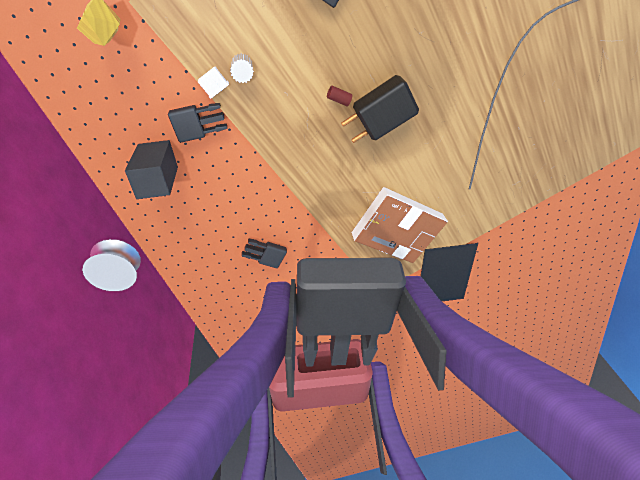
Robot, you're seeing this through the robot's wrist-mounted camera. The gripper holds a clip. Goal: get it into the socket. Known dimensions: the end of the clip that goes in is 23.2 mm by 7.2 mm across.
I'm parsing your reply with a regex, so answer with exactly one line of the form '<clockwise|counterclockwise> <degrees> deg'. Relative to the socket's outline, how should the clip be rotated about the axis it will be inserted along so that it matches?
counterclockwise 4 deg
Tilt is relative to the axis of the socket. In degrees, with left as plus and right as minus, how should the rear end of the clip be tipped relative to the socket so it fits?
+3°
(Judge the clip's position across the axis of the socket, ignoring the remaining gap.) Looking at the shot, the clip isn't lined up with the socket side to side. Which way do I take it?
Left
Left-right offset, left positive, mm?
-3.1 mm
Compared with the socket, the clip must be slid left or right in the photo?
Left
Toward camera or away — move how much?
11.3 mm away from the camera.
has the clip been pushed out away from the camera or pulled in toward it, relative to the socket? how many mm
pulled in toward the camera, 11.3 mm
